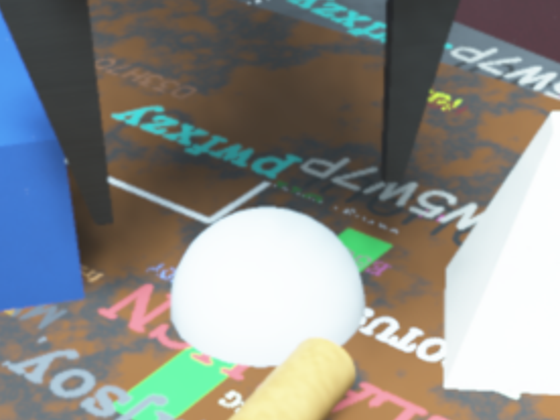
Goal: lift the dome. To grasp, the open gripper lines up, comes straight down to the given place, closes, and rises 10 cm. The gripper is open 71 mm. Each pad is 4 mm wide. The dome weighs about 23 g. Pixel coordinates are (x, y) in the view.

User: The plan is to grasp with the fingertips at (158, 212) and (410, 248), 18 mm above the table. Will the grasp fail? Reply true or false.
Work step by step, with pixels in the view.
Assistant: Way in: clear.
The fingers overlap it by 7 mm from their tips.
They meet a corner or a slope.
That's too steep for friction to hold.
Answer: true
